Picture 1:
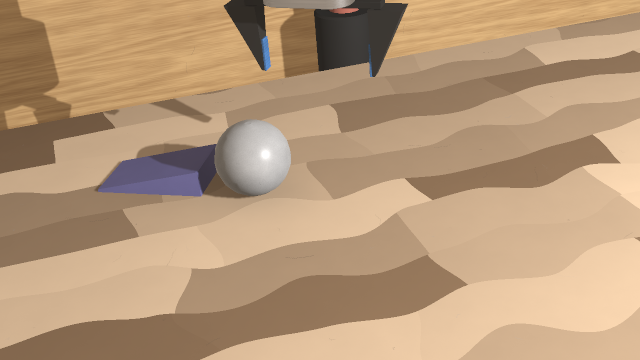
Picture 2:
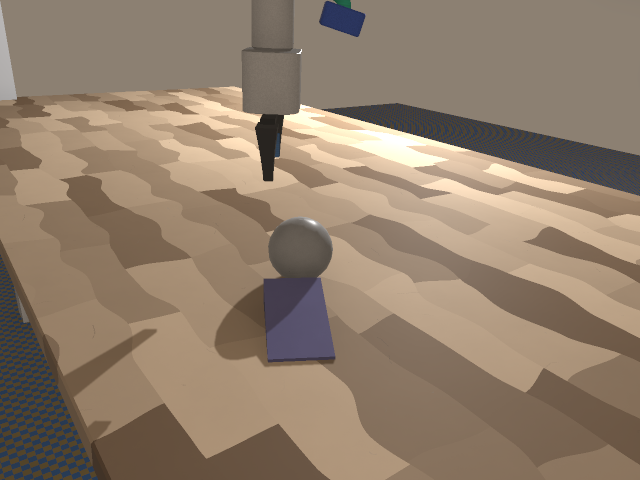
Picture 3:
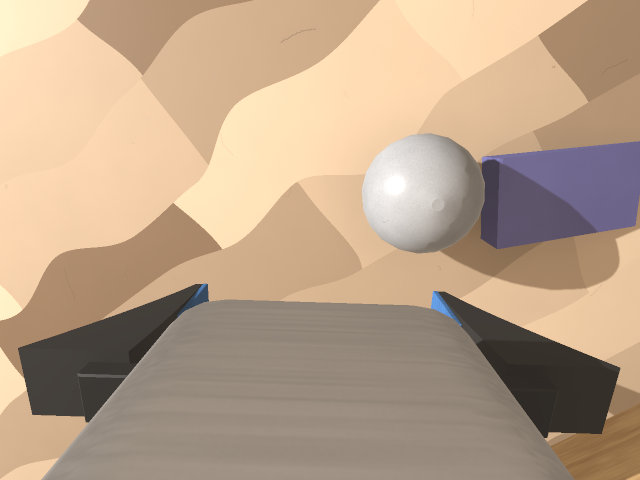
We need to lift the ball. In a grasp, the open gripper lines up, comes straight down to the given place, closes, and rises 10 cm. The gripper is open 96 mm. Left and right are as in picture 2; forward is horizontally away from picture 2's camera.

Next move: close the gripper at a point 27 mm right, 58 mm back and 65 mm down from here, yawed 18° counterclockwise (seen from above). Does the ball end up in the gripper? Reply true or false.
true
